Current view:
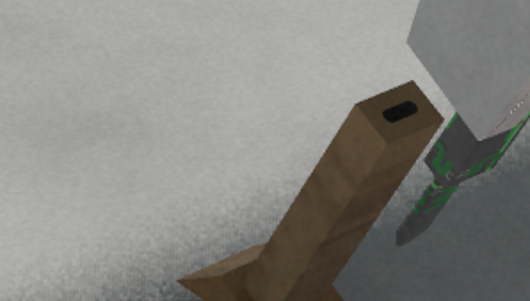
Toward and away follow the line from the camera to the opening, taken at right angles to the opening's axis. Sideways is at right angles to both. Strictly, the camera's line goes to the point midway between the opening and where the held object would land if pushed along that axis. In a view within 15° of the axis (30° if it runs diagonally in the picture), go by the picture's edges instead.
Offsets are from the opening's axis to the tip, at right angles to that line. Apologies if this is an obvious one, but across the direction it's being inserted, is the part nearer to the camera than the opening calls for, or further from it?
nearer
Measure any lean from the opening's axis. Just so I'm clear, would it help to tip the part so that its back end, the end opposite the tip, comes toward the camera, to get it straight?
No
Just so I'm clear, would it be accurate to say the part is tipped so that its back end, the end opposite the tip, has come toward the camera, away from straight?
Yes
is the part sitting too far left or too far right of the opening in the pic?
too far right
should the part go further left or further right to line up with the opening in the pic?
further left
